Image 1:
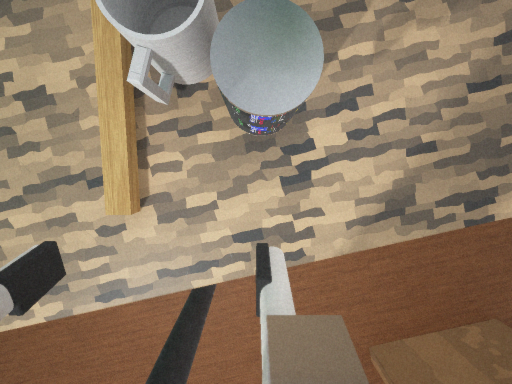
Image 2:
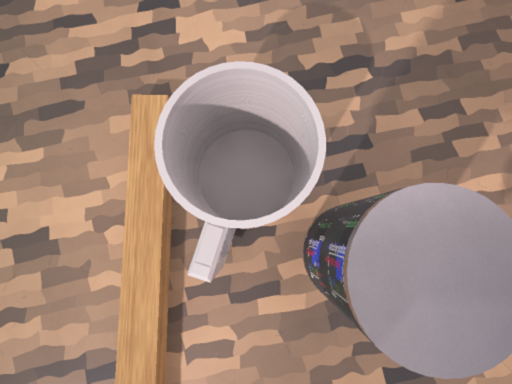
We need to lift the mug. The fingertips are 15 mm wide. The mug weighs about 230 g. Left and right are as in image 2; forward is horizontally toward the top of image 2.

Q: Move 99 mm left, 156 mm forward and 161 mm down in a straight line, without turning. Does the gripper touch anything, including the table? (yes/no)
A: yes
